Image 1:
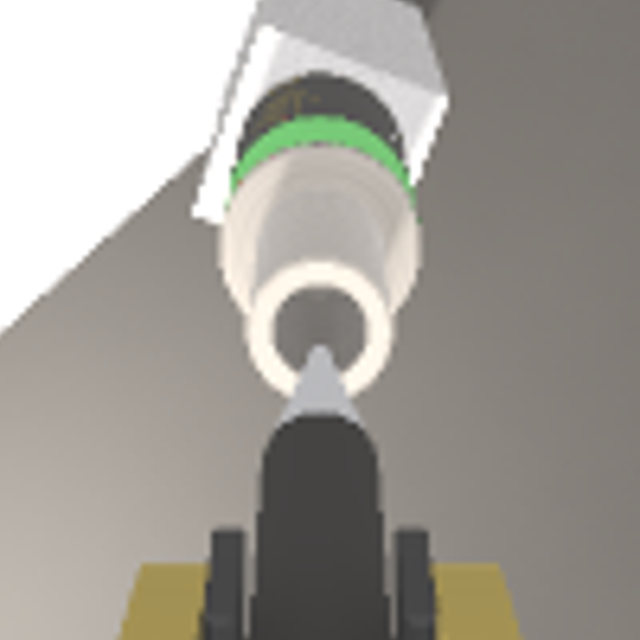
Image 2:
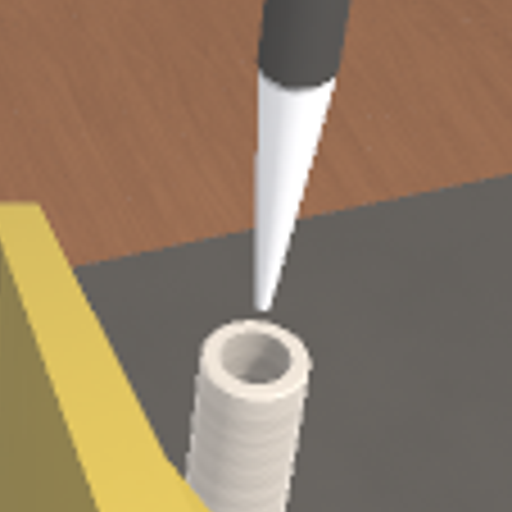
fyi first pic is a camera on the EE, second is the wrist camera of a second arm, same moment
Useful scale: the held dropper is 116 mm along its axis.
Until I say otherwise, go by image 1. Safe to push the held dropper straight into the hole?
Yes. It's lined up and straight, so slide it straight in.
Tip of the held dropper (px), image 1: (320, 355)
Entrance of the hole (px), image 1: (320, 331)
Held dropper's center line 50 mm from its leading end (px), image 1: (320, 499)
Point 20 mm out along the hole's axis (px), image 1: (320, 379)
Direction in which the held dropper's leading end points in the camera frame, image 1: [0.00, -0.35, 0.94]
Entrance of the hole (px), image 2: (255, 357)
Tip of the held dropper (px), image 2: (263, 305)
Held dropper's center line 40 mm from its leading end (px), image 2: (297, 69)
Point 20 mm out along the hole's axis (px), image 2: (270, 252)
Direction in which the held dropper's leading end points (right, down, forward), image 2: [0.06, 0.70, 0.71]
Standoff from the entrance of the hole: 10 mm
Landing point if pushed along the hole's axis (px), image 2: (255, 357)
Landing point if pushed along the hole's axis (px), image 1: (320, 331)
